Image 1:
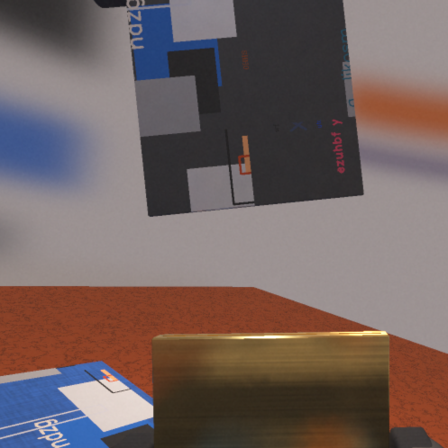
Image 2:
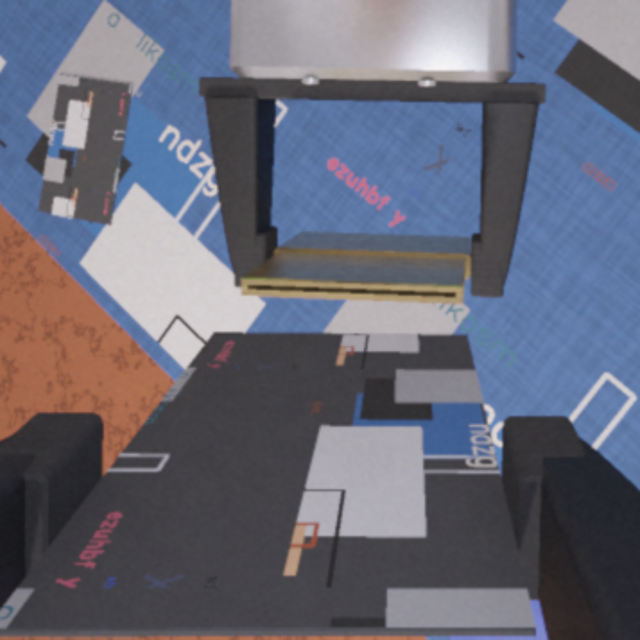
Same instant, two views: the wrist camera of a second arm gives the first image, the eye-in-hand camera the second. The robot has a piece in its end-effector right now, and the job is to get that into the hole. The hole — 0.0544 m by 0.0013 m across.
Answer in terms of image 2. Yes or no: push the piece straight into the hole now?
No. Swing the piece's tail end 6° left and 3° up in the image, pivoting on its tip. Move the piece 3.6 mm left and 1.6 mm up in the image. Then push it straight in.
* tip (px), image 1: (257, 205)
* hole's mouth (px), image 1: (272, 334)
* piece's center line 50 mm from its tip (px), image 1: (236, 10)
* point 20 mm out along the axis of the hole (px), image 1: (271, 254)
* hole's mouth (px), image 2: (350, 291)
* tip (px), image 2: (341, 334)
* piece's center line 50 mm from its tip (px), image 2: (311, 451)
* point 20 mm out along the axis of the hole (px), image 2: (335, 311)
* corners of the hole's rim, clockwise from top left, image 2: (251, 284), (452, 292), (452, 297), (250, 289)
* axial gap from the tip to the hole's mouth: 32.3 mm
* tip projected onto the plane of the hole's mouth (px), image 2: (364, 297)
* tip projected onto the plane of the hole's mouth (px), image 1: (259, 333)
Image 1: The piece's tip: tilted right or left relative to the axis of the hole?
right
